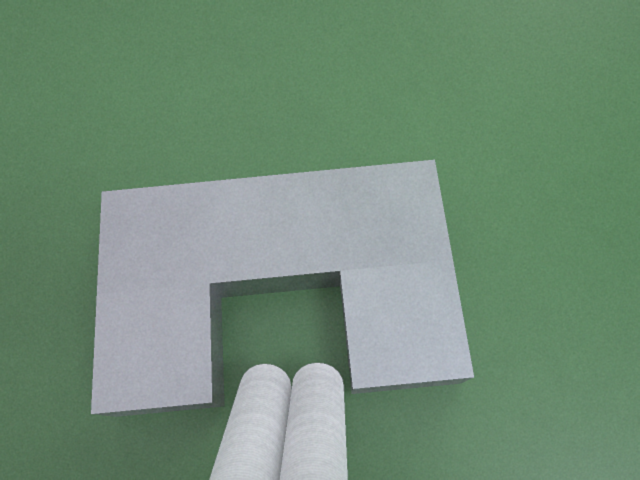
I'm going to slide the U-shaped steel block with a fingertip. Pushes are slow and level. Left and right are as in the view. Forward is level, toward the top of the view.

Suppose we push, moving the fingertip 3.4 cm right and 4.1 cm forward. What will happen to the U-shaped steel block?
It slides, and turns counterclockwise by about 50° (seen from above).

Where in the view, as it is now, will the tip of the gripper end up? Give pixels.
(436, 231)
